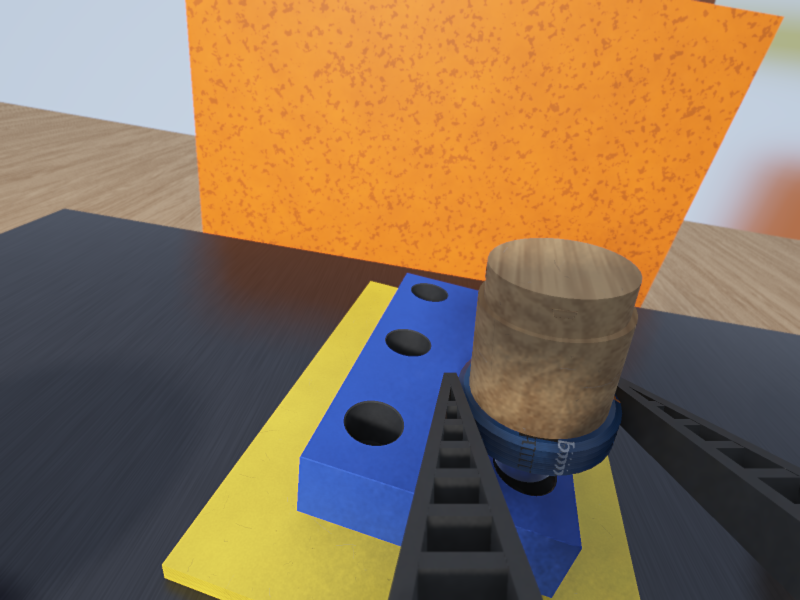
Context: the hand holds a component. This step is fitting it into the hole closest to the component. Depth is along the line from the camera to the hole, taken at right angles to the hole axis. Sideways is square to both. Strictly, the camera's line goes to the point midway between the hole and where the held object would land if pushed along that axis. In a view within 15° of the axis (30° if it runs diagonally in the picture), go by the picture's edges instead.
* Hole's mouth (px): (524, 467)
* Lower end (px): (522, 458)
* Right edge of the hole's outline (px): (554, 483)
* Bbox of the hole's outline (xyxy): [494, 443, 555, 494]
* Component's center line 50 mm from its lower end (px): (544, 348)
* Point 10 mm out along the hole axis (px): (532, 449)
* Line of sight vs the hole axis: 46°
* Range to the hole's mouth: 18.1 cm
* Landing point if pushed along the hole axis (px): (520, 464)
